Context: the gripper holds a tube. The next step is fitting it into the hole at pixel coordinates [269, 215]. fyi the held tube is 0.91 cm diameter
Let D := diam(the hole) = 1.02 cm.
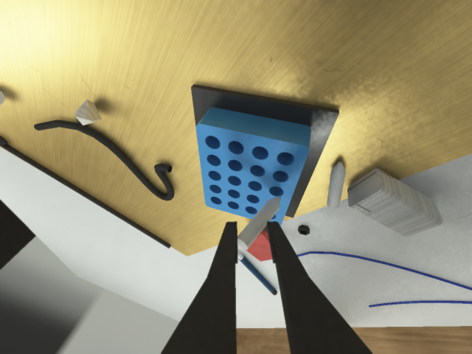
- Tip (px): [279, 197]
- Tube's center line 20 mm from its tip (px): [263, 216]
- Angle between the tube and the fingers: 41 degrees
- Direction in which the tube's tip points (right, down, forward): [0.62, -0.58, 0.53]
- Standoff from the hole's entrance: 2.9 mm
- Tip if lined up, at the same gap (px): [268, 218]
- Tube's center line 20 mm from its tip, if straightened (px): [274, 221]
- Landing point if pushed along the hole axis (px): [280, 194]
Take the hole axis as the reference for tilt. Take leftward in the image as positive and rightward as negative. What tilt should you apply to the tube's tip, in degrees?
21°
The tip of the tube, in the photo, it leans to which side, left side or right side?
right
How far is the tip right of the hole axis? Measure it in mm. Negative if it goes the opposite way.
4.1
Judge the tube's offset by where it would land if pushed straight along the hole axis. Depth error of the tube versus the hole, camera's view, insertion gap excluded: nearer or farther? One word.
nearer
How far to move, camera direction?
28.9 mm away from the camera.
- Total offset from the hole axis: 29.2 mm
